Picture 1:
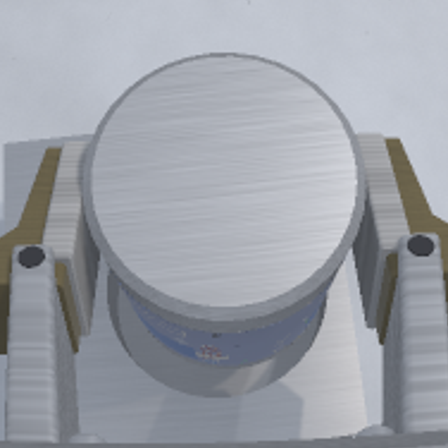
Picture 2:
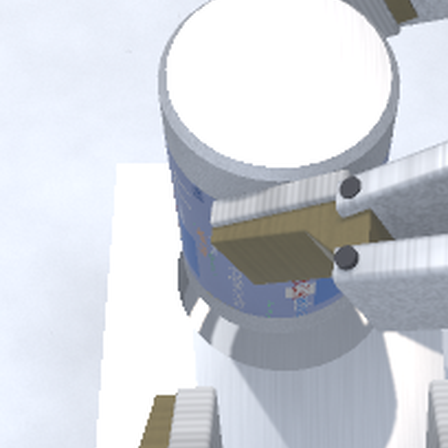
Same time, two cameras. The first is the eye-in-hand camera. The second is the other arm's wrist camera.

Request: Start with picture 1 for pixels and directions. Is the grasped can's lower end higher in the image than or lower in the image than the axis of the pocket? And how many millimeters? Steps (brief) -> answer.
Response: Leading end at [226, 273], pocket at [216, 286]
Gap along the axis ≈ 6.0 mm
Pushed straight in, it lands at [226, 278]
Its miss has a component of 8.1 px toward the top of the picture
Scale that way ≈ 3.65 px/mm
Offset = 8.1 / 3.65 = 2.2 mm
Final answer: higher, 2.2 mm
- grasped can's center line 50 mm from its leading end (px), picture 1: [225, 213]
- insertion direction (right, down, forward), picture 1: [0.02, 0.36, 0.93]
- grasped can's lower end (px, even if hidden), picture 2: [276, 252]
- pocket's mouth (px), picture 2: [283, 273]
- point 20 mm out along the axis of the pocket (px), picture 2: [284, 234]
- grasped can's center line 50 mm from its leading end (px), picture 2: [278, 138]
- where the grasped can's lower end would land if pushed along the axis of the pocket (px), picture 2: [276, 264]
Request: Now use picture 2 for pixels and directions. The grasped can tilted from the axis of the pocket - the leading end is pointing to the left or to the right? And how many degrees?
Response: 0°
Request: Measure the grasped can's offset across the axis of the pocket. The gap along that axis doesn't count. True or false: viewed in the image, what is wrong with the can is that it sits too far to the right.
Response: False
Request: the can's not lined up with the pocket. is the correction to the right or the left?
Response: to the right
